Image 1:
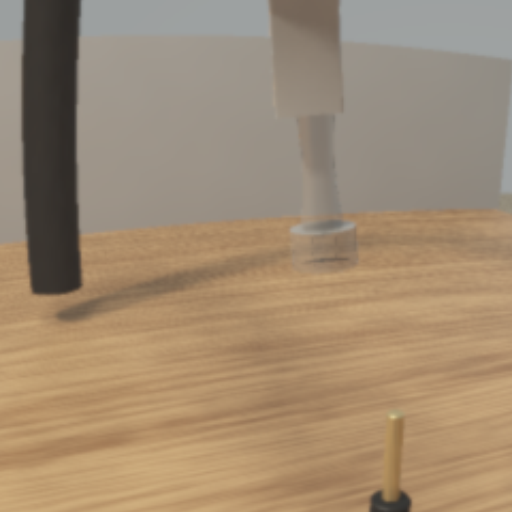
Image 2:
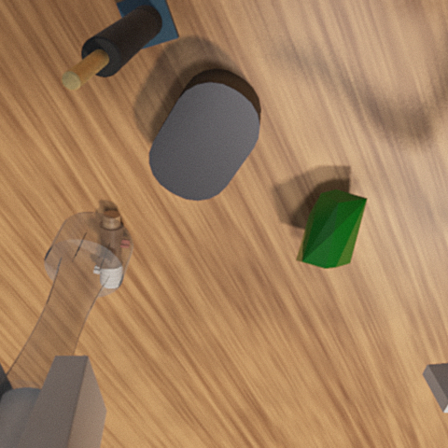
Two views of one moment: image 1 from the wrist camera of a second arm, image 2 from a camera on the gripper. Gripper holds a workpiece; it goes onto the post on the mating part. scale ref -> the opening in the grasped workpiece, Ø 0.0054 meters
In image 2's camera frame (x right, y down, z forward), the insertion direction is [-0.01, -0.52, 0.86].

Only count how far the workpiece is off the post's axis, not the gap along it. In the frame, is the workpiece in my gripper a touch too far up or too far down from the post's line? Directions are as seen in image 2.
down
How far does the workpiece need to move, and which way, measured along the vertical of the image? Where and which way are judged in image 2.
20.9 mm toward the top
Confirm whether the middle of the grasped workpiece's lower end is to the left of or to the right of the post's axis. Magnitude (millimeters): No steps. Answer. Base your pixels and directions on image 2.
Right, 16.3 mm
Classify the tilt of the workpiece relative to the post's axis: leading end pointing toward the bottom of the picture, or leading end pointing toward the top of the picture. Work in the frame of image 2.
Up
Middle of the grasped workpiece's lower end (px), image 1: (325, 265)
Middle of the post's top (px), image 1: (395, 412)
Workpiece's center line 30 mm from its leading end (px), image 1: (316, 135)
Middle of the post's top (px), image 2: (70, 81)
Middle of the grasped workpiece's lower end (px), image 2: (97, 240)
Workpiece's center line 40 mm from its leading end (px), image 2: (24, 409)
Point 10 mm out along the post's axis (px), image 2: (56, 92)
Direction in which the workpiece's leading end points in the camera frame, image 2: [-0.01, -0.61, 0.79]
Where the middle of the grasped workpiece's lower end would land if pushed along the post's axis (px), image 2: (143, 156)
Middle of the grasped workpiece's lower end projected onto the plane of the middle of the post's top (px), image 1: (321, 441)
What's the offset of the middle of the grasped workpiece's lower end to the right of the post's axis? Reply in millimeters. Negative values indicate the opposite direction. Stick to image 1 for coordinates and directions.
-19.2
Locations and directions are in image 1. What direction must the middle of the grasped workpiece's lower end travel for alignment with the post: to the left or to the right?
Right
